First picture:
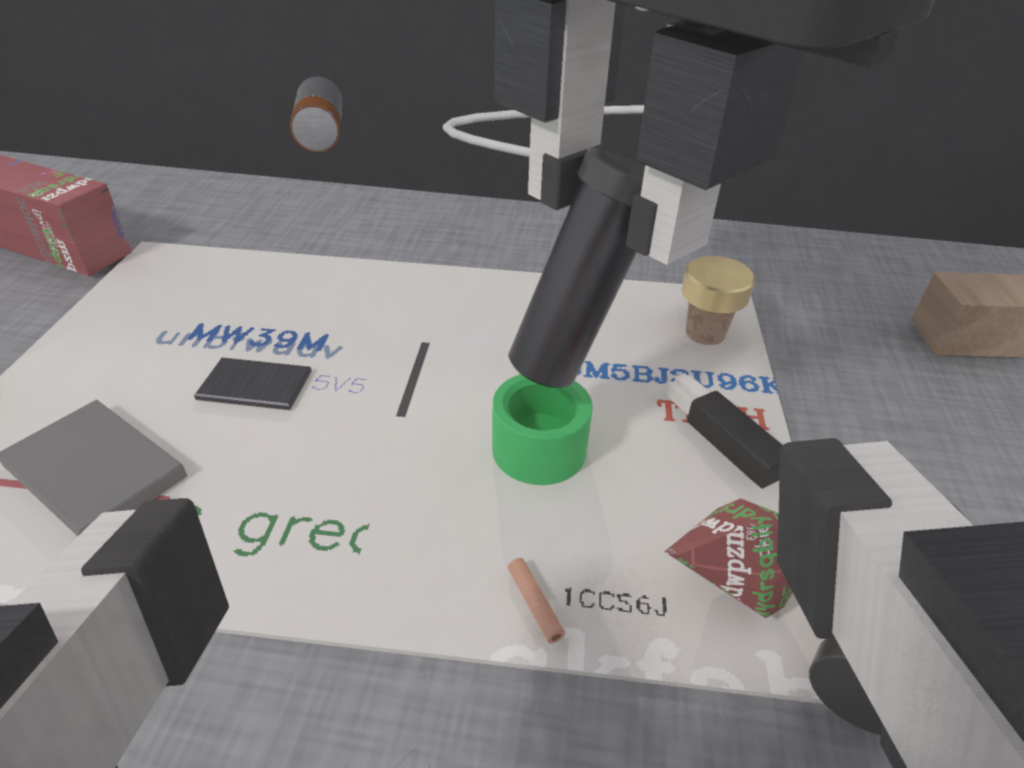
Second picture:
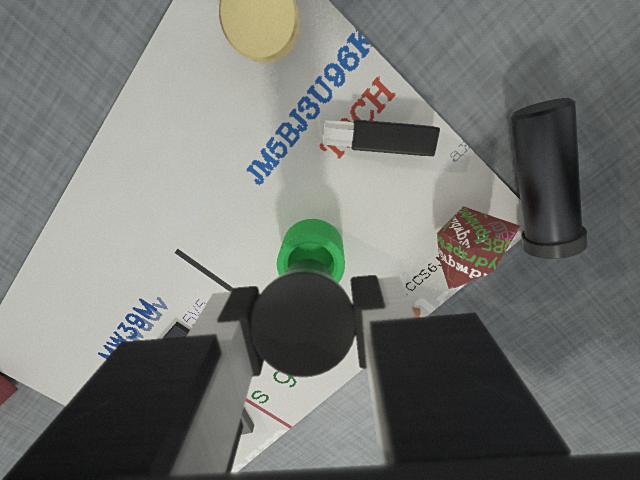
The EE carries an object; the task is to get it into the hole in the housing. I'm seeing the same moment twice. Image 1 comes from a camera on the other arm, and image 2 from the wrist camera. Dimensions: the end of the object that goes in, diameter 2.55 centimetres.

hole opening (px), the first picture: (542, 402)
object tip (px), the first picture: (540, 369)
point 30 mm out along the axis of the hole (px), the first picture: (547, 337)
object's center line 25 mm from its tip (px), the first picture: (567, 309)
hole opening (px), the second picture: (310, 266)
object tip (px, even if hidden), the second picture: (308, 284)
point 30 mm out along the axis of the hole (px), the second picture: (307, 296)
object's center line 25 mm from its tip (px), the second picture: (307, 292)
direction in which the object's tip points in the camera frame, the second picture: [-0.02, -0.02, 1.00]
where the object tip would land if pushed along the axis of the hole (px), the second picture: (309, 269)
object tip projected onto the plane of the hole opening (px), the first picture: (538, 403)
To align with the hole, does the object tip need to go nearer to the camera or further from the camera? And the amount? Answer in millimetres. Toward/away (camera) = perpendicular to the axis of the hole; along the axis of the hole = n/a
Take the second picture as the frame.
1.8 mm nearer
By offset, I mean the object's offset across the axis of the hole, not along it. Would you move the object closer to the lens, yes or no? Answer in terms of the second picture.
Yes
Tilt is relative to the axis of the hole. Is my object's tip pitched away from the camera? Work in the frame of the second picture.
Yes.
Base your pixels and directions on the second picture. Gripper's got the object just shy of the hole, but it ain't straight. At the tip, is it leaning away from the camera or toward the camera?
Away
